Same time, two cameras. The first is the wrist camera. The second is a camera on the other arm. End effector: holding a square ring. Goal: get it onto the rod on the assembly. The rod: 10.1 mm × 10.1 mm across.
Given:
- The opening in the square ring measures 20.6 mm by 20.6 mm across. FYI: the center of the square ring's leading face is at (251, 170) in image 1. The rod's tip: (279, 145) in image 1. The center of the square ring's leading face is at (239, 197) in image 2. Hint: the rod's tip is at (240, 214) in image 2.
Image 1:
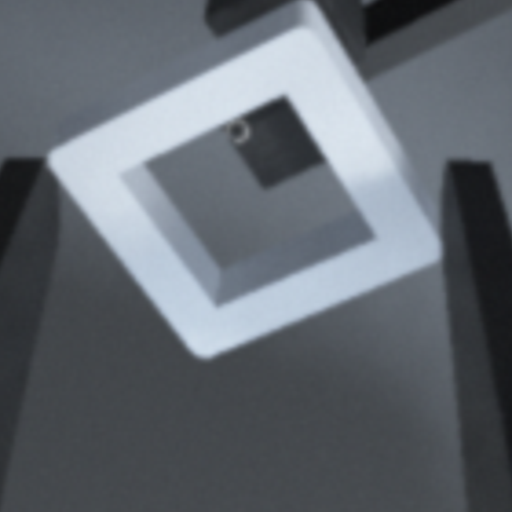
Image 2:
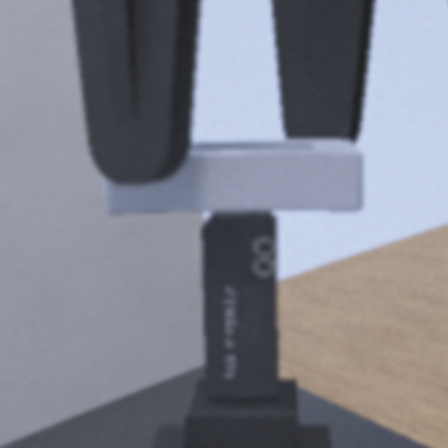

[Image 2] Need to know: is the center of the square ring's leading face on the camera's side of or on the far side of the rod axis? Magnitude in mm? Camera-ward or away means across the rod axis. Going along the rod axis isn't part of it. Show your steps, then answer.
Image 2: leading end at (239, 197), rod at (240, 214)
Image 1: leading end at (251, 170), rod at (279, 145)
Let g be the gap along the axis, d the offset away from image 2's camera, and s the offset to the right in image 2
s ≈ -0.1 mm
In image 2 it looks 2.4 mm out along the axis: 0.99 g + 0.13 d = 2.4
In image 1 it looks -3.0 mm across the axis (right is positive): -0.82 d - 0.57 s = -3.0
Solving: g = 1.9 mm, d = 3.7 mm
Answer: 3.7 mm to the far side
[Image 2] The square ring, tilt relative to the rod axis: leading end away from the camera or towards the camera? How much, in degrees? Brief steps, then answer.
If it were straight, the square ring would be seen about 84° from end-on
It's seen about 83° from end-on
Its tail end leans 84 - 83 = 1° towards the camera, so its leading end points away from the camera
Answer: 1 degree away
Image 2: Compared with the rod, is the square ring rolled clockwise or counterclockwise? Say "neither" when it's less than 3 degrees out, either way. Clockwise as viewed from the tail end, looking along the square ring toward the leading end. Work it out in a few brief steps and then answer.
Across its leading end, its midline runs from (125, 199) to (354, 197)
Matched to the rod, that would run from (125, 199) to (354, 197)
So it's rolled about 0°
Answer: neither
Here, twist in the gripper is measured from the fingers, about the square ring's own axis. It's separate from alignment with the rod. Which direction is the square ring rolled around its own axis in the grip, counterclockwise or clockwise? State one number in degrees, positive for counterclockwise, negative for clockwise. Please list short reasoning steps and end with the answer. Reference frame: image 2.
Across its leading end, its midline runs from (125, 199) to (354, 197)
Square in the fingers, that would run from (148, 193) to (343, 203)
So it's rolled about 29° counterclockwise
Answer: 29
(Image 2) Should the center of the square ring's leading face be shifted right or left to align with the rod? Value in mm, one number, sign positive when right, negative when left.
0.1
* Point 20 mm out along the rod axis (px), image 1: (274, 250)
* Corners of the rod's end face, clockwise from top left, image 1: (232, 133), (293, 104), (327, 157), (266, 185)
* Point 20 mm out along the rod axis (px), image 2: (239, 68)
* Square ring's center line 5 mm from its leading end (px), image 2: (239, 162)
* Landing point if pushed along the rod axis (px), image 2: (239, 210)
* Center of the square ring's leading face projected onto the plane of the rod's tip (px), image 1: (252, 161)
